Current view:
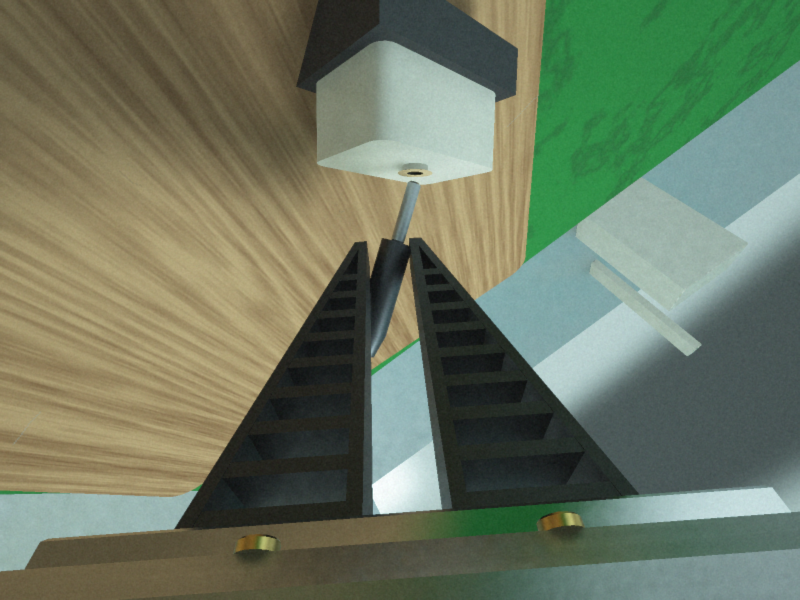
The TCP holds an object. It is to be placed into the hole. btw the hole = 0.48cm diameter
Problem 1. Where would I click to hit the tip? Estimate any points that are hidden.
(414, 182)

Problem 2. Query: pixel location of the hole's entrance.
(415, 173)

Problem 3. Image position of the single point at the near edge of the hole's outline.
(415, 171)

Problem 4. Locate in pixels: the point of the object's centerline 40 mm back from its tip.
(376, 314)

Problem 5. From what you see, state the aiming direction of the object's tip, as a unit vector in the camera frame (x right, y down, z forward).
[0.28, -0.96, -0.08]

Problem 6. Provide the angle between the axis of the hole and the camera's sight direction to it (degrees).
77°

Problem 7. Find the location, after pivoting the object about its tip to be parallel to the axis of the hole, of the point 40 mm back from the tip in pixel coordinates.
(412, 319)

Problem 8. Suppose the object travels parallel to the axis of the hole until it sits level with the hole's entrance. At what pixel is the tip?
(414, 172)

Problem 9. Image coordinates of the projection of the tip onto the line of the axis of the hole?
(414, 182)

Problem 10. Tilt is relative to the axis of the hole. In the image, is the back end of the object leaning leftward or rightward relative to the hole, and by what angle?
Leftward, 16°

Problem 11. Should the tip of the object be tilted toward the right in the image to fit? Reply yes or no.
no

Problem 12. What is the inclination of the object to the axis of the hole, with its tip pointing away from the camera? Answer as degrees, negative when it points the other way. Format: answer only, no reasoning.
2

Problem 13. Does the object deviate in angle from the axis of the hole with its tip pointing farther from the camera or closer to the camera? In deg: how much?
farther, 2°

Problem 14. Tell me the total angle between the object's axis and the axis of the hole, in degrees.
16°
